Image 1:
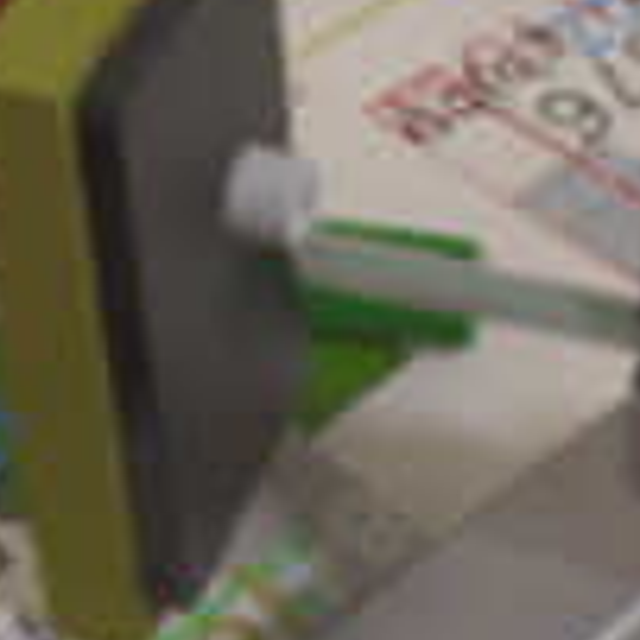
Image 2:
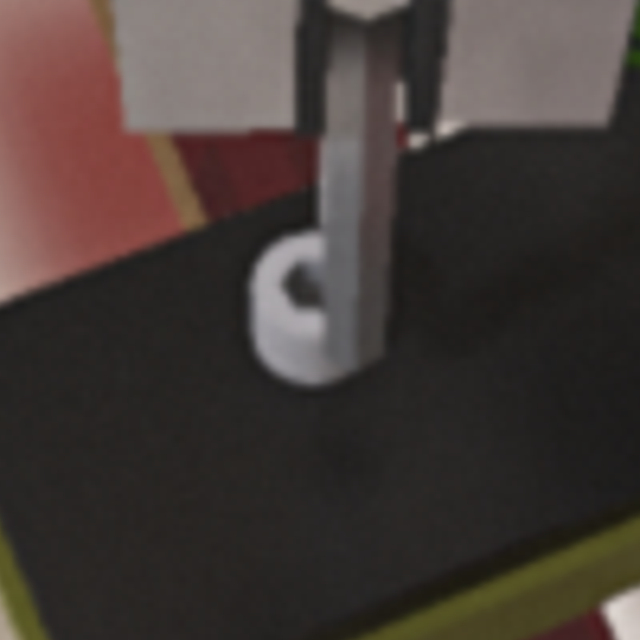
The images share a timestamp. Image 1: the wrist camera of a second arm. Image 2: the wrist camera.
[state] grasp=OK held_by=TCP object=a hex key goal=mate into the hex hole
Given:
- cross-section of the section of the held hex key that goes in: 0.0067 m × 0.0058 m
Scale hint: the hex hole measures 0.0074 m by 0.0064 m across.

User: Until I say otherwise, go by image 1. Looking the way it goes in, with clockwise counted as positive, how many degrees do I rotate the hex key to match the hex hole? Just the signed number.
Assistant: -24
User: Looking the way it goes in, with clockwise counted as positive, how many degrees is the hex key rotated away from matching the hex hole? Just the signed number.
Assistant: +24
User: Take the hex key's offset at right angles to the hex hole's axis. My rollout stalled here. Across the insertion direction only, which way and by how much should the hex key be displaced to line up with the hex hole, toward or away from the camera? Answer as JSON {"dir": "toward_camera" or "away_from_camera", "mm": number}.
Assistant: {"dir": "away_from_camera", "mm": 7}
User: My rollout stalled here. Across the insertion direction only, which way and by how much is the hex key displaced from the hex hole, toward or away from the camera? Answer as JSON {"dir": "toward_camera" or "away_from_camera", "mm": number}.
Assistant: {"dir": "toward_camera", "mm": 7}
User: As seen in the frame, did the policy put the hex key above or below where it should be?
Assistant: Below
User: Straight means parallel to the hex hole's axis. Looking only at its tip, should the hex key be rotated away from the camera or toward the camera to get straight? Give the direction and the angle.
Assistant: Toward the camera, 3°
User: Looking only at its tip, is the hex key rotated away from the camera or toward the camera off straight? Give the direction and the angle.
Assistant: Away from the camera, 3°
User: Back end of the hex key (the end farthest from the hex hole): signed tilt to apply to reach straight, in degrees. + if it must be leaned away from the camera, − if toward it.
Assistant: 3°
